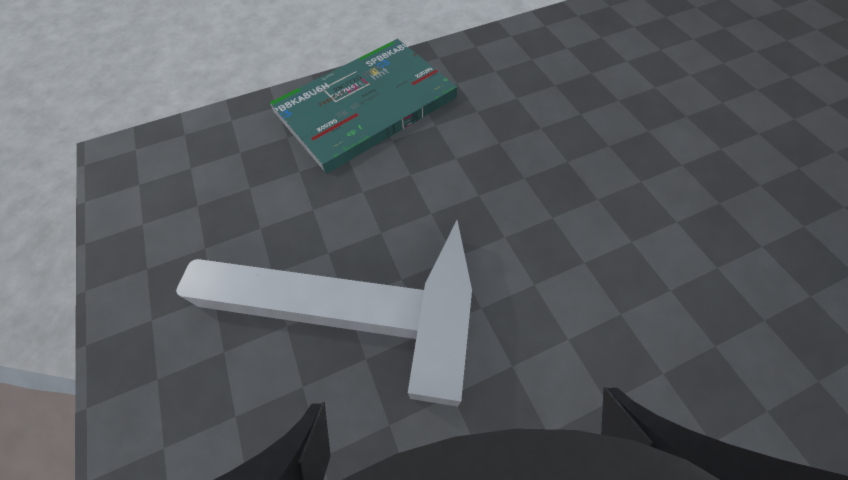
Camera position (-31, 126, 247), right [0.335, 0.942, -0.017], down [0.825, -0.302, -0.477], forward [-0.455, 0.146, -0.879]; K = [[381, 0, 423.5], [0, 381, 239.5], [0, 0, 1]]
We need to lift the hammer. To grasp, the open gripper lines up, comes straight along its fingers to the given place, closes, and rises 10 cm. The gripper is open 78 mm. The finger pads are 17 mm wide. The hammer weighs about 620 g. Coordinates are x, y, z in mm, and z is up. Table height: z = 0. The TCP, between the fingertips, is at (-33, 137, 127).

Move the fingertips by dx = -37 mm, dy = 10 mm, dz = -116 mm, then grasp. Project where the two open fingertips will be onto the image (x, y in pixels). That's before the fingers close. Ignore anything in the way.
(376, 365) and (506, 358)

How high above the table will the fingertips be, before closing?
11 mm

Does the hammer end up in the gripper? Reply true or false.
true

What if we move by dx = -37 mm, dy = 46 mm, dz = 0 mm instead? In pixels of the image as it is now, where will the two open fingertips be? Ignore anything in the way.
(433, 265) and (658, 254)

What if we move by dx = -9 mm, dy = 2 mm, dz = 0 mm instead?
(328, 393) and (591, 379)

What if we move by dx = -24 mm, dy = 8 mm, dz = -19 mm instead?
(348, 353) and (564, 342)

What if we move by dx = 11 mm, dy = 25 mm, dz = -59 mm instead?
(426, 440) and (613, 429)

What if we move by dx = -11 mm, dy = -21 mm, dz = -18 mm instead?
(269, 420) and (505, 408)

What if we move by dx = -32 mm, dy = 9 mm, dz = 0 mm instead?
(334, 316) and (573, 303)

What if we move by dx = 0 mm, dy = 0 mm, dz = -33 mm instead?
(349, 432) and (565, 421)

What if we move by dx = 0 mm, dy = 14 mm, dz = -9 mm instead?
(378, 413) and (628, 400)
